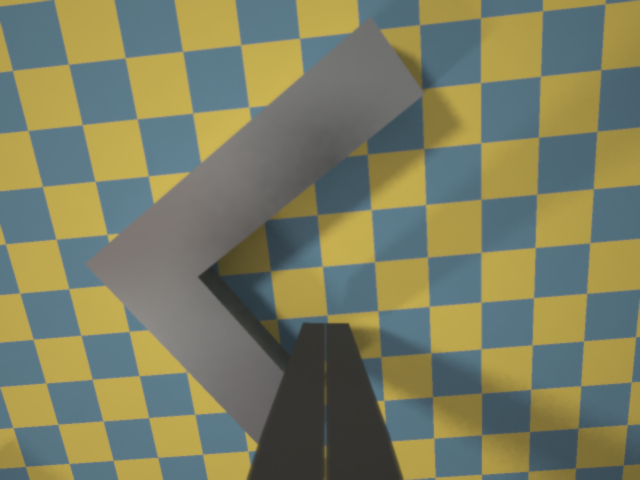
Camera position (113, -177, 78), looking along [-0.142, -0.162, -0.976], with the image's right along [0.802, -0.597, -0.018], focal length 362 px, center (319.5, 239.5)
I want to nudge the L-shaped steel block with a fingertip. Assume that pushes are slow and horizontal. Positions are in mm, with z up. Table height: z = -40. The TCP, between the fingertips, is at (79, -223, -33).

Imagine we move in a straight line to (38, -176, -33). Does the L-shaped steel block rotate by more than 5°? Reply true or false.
true

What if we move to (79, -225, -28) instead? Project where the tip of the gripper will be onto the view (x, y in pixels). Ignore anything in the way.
(328, 348)

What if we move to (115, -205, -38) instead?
(382, 228)

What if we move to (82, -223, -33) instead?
(334, 330)

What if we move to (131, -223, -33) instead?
(459, 247)

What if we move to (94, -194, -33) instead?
(308, 242)
